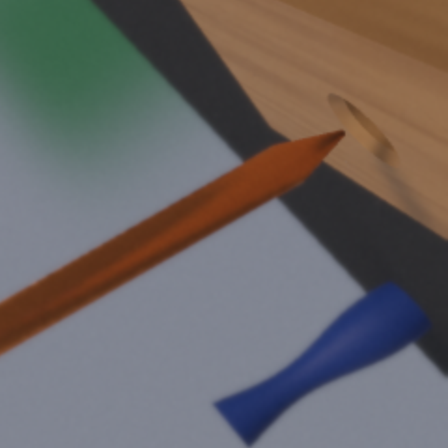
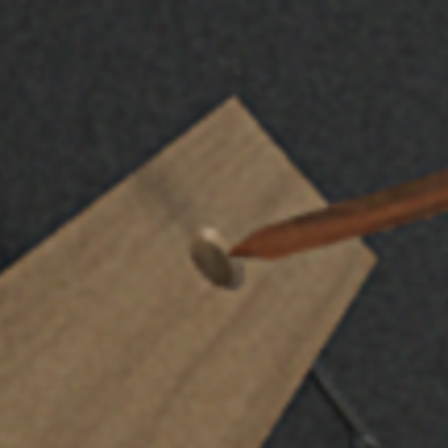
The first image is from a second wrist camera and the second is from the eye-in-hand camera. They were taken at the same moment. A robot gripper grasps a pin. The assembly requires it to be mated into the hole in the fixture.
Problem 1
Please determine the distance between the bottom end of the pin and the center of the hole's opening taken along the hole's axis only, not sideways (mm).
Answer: 1.3 mm
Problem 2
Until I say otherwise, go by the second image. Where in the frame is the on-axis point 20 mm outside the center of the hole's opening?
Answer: [332, 168]
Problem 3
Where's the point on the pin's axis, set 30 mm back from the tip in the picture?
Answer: [438, 192]
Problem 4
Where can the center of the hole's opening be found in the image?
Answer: [216, 258]
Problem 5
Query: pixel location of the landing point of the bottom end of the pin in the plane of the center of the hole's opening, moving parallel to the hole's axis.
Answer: [221, 259]
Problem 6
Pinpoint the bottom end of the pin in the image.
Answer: [229, 253]
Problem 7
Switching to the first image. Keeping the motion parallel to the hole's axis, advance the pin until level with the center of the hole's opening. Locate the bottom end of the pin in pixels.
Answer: [355, 123]
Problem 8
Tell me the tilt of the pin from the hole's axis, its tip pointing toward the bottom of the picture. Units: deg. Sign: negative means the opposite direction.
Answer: 5
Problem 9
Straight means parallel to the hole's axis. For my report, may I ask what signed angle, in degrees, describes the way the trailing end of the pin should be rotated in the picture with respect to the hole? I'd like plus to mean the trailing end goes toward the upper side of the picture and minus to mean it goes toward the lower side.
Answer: -5°
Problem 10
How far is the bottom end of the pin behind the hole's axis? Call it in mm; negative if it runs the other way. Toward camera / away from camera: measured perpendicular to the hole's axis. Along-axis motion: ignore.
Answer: 0.2
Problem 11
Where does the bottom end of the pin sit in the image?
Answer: [343, 132]
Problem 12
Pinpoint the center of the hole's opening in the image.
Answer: [363, 130]
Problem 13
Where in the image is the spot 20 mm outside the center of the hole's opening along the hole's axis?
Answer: [178, 261]
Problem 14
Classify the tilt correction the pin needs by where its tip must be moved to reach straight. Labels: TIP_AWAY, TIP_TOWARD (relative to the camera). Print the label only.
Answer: TIP_TOWARD
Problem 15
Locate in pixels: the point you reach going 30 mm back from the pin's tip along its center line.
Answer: [63, 292]
